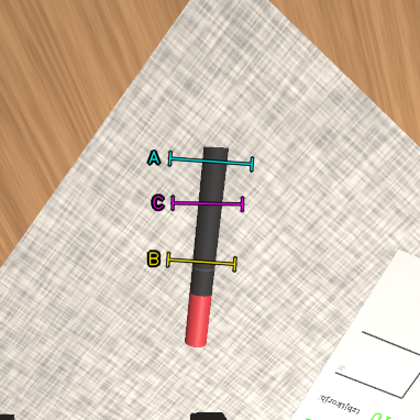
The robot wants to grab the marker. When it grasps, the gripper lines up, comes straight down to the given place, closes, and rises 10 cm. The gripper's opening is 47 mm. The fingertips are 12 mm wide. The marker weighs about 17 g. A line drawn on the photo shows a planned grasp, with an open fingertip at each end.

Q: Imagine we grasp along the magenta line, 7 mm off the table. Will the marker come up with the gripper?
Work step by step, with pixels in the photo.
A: Open fingertips: (172, 203) and (242, 204)
Way in: clear.
The fingers overlap it by 9 mm from their tips.
Width at the pads: 15 mm
Once gripped, the pads press on it head-on.
Weight: about 17 g
Center of mass: (205, 252), 34 mm horizontally from the middle of where it's gripped
The pads can hold that.
Answer: Yes
